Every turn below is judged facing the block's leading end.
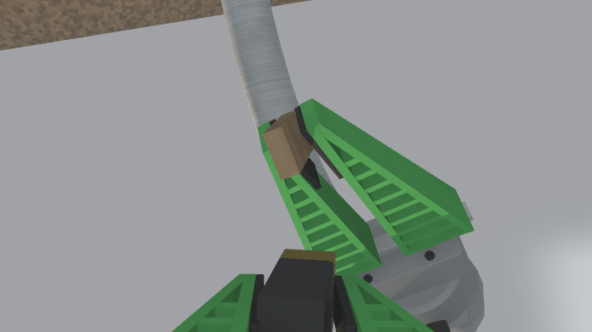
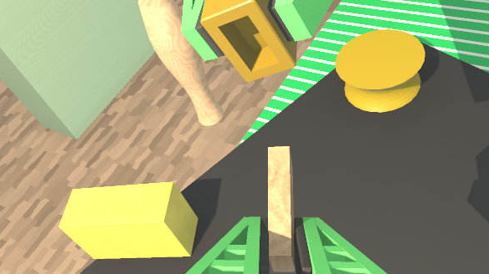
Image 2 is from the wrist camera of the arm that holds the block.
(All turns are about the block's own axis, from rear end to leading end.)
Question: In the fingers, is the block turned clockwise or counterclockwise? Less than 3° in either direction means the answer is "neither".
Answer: clockwise
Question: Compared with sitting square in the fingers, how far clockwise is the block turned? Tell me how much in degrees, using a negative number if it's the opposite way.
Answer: 7
